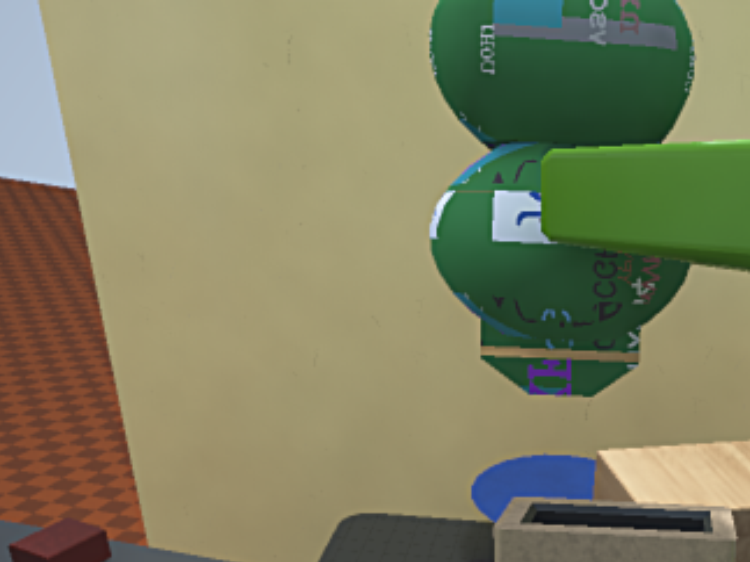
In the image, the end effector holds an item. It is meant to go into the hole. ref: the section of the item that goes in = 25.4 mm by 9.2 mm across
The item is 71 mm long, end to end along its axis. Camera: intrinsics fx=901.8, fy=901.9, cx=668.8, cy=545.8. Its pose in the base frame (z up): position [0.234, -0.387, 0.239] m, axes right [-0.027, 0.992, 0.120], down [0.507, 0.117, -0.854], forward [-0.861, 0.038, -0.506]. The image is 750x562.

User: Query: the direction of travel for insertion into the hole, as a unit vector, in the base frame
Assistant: [0.22, 0.07, -0.97]
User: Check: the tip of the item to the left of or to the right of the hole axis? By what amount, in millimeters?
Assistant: 9.6 mm left
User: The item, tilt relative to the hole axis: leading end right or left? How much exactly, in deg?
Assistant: 0°
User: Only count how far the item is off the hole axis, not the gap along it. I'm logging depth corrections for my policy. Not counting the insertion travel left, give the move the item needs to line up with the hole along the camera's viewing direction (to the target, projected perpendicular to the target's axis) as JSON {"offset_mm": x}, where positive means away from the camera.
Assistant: {"offset_mm": -23.2}
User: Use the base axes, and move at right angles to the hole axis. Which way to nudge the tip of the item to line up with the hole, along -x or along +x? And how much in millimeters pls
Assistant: 21.6 mm +x
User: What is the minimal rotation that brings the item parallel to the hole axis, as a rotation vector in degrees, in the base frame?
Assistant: [0, 0, 0]
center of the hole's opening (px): [618, 517]
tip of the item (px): [561, 393]
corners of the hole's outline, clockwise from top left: [537, 504], [703, 512], [705, 530], [527, 521]
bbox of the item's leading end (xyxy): [528, 391, 593, 396]
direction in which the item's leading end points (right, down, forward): [-0.05, 0.95, 0.30]
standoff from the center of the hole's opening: 14.7 mm
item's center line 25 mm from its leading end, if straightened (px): [563, 237]
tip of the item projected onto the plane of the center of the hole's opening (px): [560, 478]
